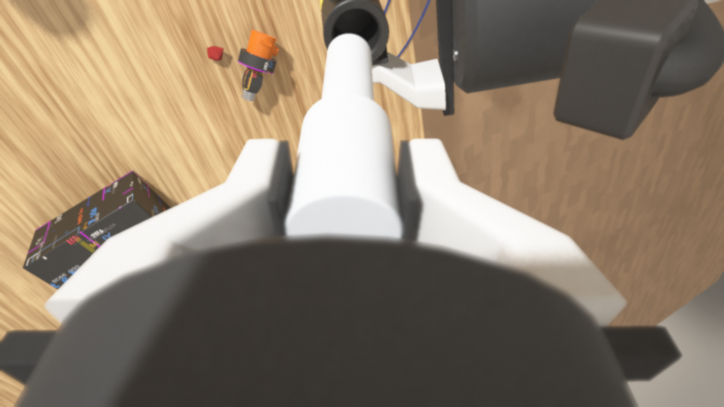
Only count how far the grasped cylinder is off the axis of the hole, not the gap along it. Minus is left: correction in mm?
4.7 mm

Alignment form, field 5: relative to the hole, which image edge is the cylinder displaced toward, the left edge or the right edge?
Left edge

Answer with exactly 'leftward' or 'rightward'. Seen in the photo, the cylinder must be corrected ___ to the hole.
rightward

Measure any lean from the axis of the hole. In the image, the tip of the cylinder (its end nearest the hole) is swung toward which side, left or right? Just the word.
right
